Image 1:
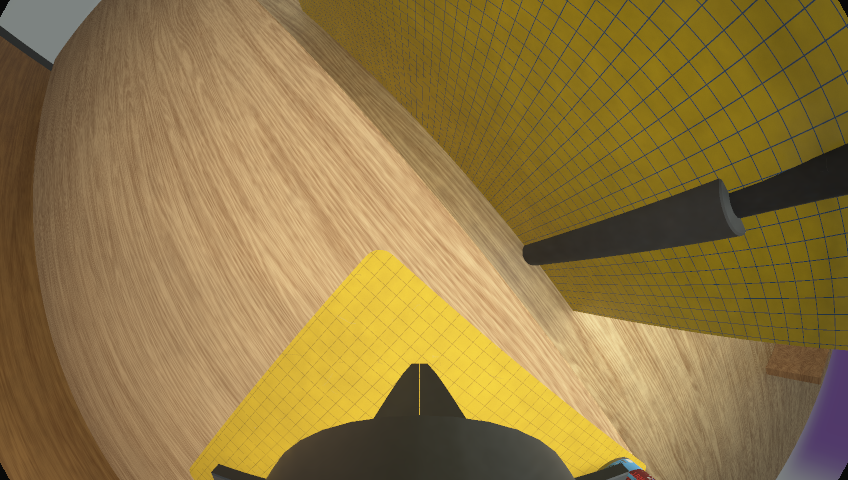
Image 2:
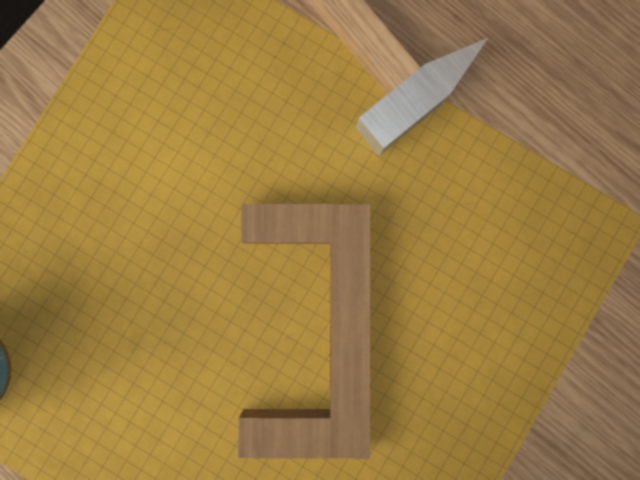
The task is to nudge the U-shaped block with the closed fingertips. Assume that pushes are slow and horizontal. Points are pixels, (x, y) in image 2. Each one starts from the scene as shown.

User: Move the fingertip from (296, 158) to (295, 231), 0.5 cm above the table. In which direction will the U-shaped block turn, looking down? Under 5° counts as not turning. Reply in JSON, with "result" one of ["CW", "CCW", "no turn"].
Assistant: {"result": "no turn"}

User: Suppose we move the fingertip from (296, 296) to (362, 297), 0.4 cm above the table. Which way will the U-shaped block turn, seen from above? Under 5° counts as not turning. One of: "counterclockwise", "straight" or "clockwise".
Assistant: clockwise

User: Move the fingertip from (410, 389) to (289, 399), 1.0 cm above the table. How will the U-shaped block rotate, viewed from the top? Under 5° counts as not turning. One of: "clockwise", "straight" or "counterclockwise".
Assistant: clockwise

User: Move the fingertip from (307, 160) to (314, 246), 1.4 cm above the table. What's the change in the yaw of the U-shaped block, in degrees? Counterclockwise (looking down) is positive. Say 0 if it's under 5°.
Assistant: 0

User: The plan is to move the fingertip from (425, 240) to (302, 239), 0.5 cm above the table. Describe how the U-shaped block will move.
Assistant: It slides, and turns counterclockwise by about 25° (seen from above).

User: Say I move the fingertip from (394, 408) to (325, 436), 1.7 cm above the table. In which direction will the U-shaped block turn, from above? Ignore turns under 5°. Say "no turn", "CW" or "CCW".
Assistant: CW

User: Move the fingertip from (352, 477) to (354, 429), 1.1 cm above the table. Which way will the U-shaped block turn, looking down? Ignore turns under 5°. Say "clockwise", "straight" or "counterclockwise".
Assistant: straight

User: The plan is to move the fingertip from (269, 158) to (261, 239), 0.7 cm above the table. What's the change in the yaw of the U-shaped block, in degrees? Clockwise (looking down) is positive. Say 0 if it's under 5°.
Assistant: -9
